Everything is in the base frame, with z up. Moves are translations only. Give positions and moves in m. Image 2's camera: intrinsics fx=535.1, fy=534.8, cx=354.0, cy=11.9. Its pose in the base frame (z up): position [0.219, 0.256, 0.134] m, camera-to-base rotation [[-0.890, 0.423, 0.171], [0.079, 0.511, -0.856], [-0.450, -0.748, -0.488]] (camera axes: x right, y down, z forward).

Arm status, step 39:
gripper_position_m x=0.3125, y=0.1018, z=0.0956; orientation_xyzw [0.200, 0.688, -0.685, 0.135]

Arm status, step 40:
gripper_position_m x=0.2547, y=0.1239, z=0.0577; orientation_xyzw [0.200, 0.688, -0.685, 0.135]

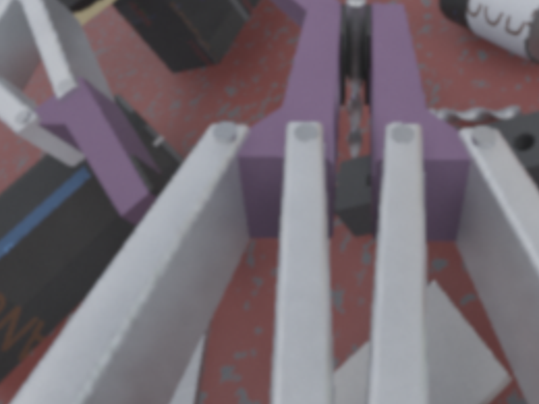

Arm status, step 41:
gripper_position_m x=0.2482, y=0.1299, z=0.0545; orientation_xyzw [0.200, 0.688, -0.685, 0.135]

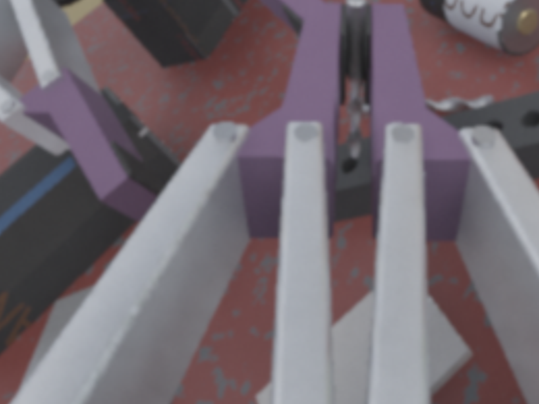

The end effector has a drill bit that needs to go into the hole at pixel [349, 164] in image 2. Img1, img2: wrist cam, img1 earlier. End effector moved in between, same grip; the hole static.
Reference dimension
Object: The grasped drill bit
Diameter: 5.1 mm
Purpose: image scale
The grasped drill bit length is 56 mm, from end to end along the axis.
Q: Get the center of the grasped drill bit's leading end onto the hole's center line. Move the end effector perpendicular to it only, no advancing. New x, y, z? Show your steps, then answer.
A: Now at x=0.2482, y=0.1299, z=0.0545
Move by x=0.0041, y=-0.0005, z=0.0000
x: 0.2482 + 0.0041 = 0.2523
y: 0.1299 - 0.0005 = 0.1294
z: 0.0545 + 0.0000 = 0.0545
Answer: x=0.2523, y=0.1294, z=0.0545

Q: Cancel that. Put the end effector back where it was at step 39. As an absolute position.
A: x=0.3125, y=0.1018, z=0.0956

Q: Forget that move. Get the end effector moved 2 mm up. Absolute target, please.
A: x=0.2482, y=0.1299, z=0.0565
